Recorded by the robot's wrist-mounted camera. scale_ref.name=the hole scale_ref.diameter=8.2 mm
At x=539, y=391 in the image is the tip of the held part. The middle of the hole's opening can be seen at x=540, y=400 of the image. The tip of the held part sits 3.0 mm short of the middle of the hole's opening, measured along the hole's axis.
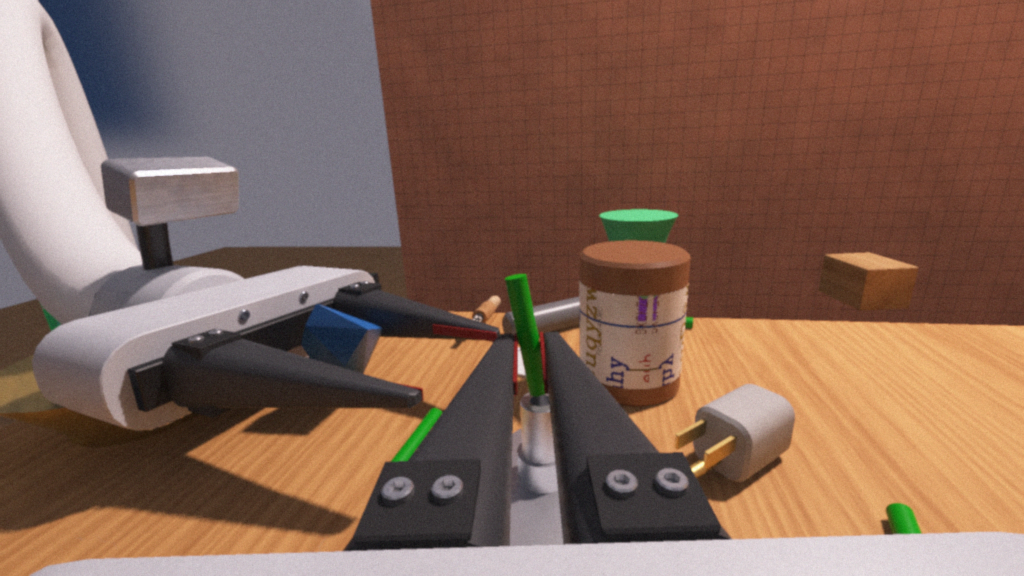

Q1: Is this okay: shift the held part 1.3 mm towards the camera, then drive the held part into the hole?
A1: No. Swing the held part's upper end 9° right and 5° towards the camera, pivoting on its tip. Then make that move, and push it straight in.
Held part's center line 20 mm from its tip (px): x=529, y=341
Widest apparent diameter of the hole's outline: 22 px
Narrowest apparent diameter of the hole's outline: 12 px
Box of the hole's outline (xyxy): [529, 394, 551, 406]
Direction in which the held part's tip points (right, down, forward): [0.20, 0.96, 0.22]
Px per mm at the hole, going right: 2.7
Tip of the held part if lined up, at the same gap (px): x=540, y=393
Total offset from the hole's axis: 1.3 mm
